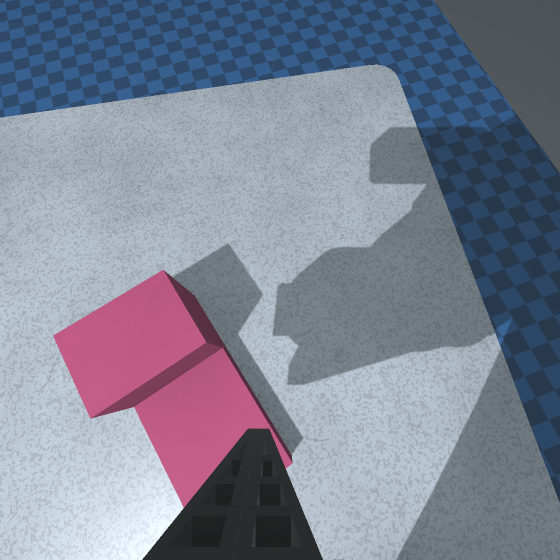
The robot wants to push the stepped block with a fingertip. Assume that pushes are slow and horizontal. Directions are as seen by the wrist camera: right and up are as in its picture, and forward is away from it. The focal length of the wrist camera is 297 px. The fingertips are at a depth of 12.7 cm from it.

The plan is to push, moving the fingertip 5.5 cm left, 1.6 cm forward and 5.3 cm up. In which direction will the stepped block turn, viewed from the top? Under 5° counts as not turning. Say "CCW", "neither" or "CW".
CCW
